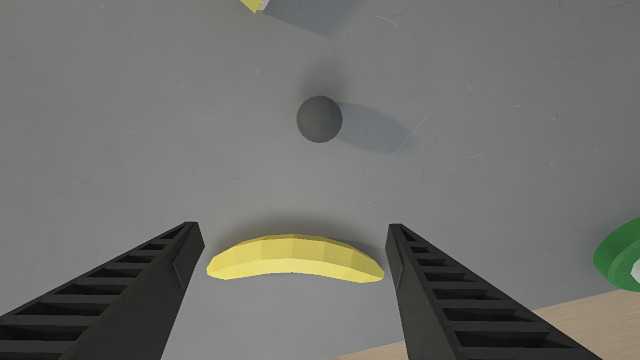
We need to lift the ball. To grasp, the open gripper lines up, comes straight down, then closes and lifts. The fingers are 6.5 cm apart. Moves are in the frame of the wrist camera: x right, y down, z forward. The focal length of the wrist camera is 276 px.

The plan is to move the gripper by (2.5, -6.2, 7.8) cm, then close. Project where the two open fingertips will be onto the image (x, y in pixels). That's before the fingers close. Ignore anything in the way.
(293, 112) and (396, 112)

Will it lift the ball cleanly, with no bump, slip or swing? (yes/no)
no
